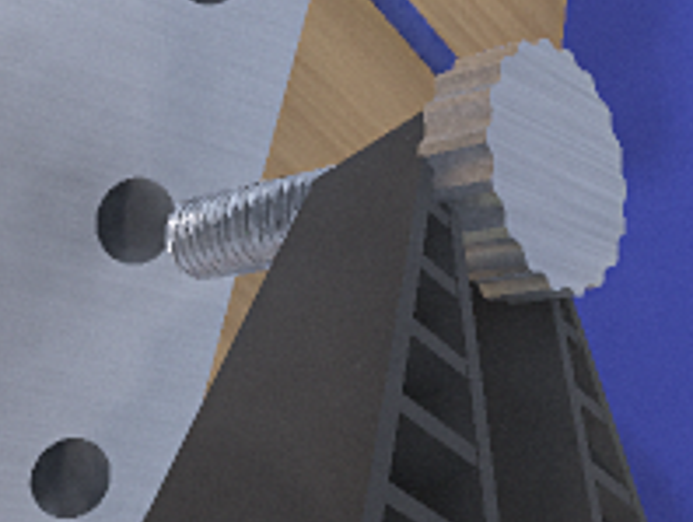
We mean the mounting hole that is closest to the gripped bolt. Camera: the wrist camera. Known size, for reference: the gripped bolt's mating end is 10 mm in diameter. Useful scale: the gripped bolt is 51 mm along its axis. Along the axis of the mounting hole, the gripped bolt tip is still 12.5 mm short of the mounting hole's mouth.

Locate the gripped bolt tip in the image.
[195, 239]

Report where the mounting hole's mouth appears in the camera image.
[136, 221]

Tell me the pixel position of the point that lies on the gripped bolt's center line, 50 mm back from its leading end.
[557, 166]

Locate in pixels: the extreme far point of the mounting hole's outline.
[173, 234]

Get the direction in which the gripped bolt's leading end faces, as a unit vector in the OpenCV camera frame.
[-0.74, 0.19, 0.64]

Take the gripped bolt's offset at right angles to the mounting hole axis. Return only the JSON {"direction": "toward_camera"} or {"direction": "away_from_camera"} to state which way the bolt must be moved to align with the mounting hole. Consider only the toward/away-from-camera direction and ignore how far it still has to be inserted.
{"direction": "toward_camera"}

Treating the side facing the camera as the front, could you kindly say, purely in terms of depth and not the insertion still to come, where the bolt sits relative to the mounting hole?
Behind it

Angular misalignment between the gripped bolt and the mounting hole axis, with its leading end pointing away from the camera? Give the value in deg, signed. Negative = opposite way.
-9.5

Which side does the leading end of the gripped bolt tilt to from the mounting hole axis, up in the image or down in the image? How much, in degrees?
Down, 19.5°
